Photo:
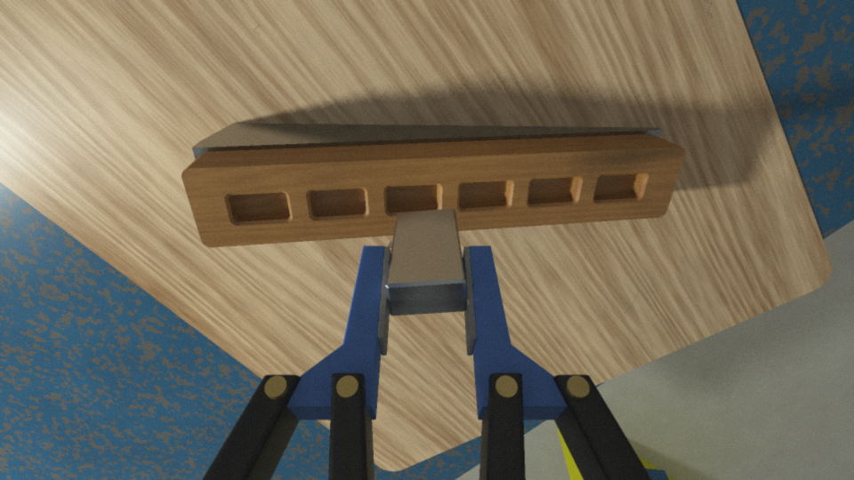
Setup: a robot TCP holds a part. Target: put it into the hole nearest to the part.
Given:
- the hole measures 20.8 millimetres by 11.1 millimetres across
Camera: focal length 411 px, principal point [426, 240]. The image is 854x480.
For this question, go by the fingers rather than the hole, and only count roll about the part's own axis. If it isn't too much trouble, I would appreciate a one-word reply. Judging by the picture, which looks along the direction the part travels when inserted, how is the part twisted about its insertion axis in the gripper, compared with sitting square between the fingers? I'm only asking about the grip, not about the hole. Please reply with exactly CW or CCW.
CCW

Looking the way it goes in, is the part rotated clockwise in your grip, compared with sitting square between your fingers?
No

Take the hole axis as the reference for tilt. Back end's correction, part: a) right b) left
a

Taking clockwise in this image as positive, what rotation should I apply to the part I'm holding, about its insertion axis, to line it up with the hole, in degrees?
+4.6°

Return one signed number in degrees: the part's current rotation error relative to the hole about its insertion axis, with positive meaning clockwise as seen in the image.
-4.6

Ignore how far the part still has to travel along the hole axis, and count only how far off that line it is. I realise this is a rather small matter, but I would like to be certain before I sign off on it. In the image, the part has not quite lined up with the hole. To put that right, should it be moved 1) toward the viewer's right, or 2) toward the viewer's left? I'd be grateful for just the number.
2

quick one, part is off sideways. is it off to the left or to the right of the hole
to the right

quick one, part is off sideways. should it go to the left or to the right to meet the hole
to the left

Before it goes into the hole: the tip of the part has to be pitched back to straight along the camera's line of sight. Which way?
Toward the lens

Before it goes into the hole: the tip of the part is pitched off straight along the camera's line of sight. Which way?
Away from the lens
